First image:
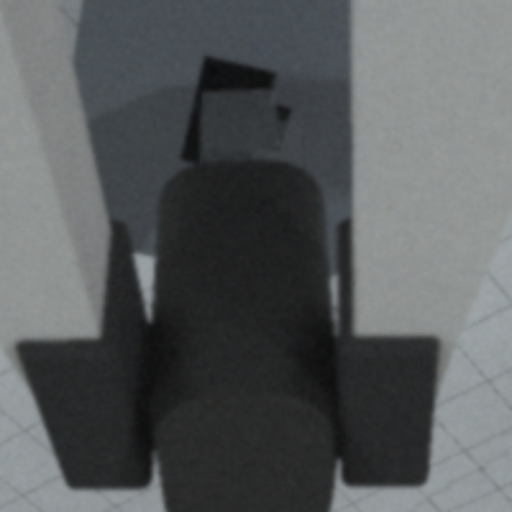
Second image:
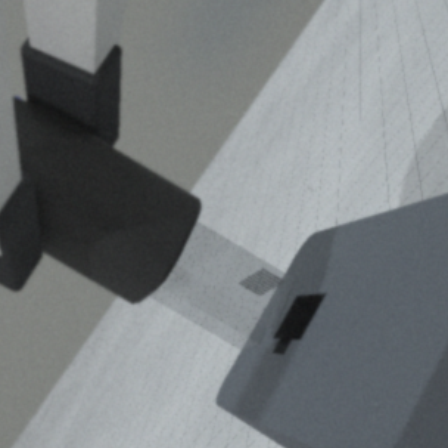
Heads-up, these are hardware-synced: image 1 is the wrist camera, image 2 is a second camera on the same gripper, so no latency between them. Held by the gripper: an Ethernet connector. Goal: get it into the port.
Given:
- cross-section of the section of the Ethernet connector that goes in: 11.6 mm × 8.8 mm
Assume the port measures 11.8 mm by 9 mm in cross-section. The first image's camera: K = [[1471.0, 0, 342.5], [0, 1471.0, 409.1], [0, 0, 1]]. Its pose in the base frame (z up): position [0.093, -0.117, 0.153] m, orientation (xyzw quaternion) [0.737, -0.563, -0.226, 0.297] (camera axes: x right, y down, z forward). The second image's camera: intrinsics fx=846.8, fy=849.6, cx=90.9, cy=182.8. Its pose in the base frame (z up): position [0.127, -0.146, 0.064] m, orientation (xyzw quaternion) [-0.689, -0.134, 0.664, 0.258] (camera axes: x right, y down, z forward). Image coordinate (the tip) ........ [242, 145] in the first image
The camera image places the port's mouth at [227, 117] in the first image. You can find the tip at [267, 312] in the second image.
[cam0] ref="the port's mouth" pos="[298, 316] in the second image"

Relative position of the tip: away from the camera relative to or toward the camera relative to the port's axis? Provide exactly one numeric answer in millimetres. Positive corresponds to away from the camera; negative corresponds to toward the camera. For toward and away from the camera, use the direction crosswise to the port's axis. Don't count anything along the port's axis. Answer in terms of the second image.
-0.2

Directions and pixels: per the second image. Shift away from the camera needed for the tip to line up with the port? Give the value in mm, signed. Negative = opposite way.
0.2
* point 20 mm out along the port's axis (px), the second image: [169, 235]
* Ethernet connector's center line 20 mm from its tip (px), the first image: [244, 273]

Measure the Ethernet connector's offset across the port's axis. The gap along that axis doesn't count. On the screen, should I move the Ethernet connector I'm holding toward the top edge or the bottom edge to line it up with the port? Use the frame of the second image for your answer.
top

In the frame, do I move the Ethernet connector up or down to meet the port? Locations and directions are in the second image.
up
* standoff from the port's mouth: 3.9 mm
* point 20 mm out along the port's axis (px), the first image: [214, 247]

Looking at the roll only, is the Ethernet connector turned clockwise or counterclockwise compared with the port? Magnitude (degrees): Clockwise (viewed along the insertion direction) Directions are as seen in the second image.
16° counterclockwise
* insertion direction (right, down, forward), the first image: [0.00, -0.69, 0.72]

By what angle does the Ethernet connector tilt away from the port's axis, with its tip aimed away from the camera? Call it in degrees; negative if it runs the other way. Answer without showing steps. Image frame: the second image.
3
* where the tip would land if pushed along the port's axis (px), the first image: [244, 122]
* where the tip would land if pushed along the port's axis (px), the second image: [292, 327]
